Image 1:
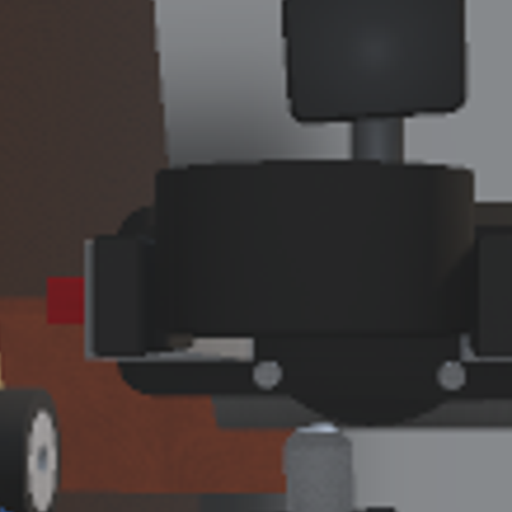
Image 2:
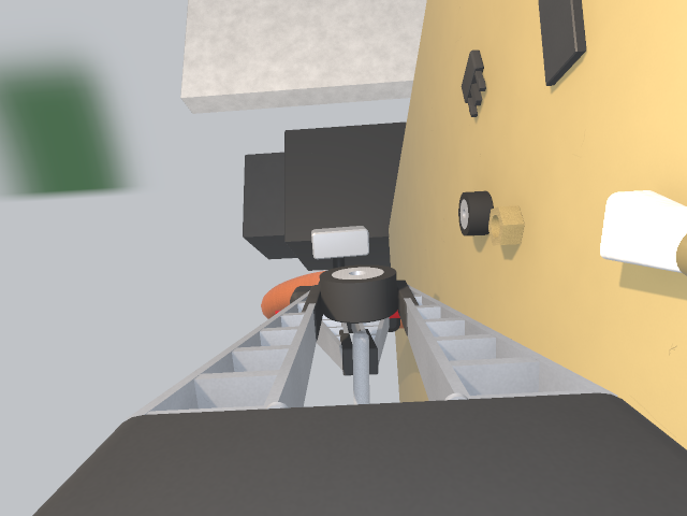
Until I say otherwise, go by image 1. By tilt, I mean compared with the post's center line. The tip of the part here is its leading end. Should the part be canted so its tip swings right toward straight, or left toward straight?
Right

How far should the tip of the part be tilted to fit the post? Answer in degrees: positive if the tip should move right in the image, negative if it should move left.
+3°

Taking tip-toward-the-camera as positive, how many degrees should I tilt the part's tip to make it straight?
-6 degrees

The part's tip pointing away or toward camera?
toward

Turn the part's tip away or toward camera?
away
